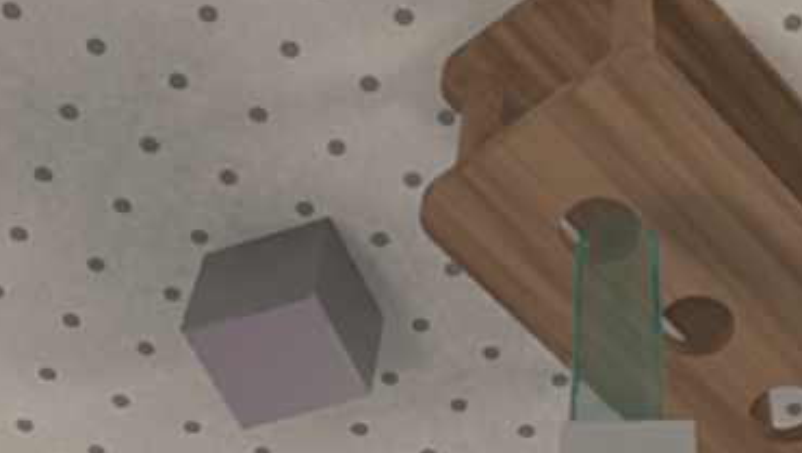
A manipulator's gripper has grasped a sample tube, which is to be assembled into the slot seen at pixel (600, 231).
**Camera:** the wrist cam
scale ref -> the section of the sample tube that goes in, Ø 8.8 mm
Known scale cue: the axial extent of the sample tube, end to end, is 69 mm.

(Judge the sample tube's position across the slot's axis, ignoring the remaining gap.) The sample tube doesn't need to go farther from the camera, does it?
Yes, it does.
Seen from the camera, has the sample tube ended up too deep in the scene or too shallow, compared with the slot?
Too shallow
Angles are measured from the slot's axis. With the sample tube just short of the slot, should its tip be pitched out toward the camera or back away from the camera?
Out toward the camera
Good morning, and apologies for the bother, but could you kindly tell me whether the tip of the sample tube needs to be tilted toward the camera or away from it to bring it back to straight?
Toward
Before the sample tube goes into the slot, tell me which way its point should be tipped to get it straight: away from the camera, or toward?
Toward
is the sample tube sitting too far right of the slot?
yes
